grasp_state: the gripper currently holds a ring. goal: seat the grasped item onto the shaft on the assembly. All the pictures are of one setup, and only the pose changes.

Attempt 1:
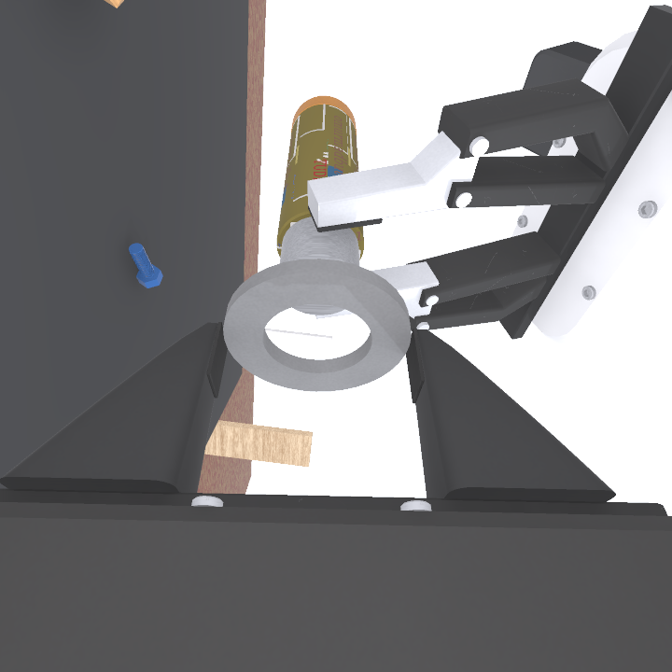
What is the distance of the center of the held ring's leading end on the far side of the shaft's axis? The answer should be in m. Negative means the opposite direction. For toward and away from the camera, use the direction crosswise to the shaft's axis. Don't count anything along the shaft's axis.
0.0000
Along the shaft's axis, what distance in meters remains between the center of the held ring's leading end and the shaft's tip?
0.0156 m

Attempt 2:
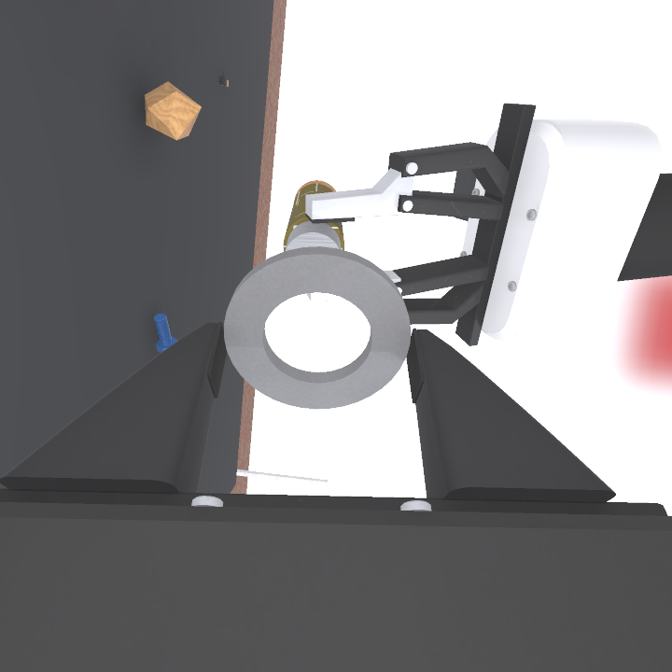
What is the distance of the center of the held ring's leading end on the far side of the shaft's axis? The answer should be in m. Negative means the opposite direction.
-0.0063
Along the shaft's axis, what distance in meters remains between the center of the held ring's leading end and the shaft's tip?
0.0693 m

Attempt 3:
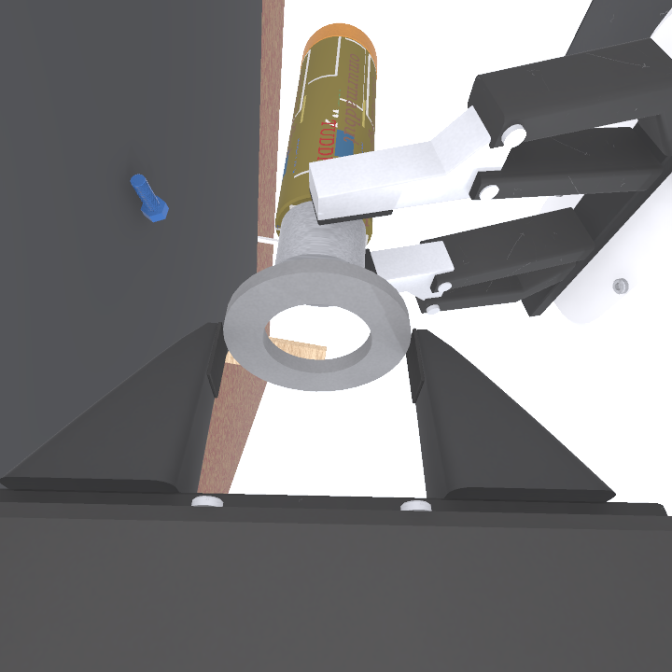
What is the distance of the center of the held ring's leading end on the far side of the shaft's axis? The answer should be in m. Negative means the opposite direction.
0.0060
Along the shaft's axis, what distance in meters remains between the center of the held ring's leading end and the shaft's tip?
0.0104 m
